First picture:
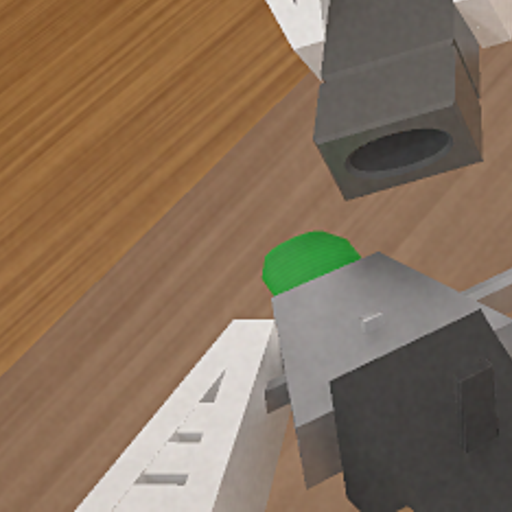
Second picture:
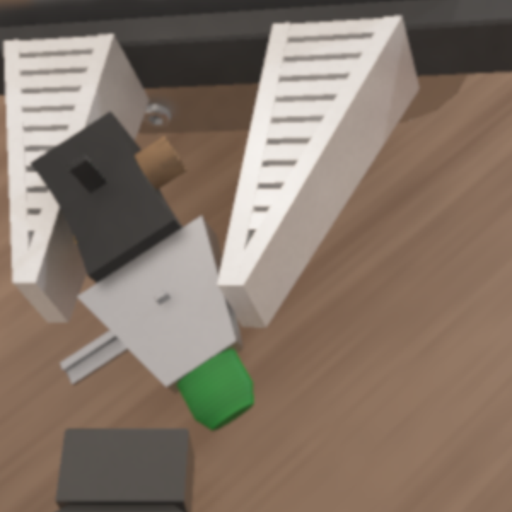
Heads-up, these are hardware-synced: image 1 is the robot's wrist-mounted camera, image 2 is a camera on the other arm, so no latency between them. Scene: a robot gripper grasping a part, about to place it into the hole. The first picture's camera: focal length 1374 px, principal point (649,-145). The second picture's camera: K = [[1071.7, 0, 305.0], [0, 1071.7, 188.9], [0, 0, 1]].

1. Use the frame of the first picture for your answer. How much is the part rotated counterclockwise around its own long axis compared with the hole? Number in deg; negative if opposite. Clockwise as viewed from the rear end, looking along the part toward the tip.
-16

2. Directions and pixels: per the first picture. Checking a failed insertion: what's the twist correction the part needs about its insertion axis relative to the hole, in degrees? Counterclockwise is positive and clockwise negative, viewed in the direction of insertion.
16°

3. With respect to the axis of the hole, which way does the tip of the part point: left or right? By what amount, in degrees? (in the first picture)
left, 27°

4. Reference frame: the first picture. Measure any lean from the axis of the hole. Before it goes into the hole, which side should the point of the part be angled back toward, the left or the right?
It should be angled back toward the right.

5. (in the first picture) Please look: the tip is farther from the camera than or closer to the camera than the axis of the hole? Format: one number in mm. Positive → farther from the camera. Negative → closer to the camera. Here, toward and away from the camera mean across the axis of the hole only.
8.1

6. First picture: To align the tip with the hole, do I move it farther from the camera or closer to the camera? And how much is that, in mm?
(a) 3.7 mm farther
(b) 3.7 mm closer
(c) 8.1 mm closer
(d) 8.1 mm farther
c

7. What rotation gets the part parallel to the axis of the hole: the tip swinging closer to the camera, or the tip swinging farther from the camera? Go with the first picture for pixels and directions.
closer
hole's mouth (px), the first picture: (399,153)
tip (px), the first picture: (295,246)
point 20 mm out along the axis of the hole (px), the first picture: (393,316)
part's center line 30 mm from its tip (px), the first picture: (443,440)
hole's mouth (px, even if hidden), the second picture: (132,440)
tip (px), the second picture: (233,417)
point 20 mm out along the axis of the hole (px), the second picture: (146,291)
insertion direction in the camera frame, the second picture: [0.00, 0.82, -0.57]
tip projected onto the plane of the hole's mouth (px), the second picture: (231,452)
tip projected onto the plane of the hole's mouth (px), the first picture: (299,212)

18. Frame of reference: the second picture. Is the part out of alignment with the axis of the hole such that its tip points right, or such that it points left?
right

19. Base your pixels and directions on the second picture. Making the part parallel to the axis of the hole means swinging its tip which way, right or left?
left
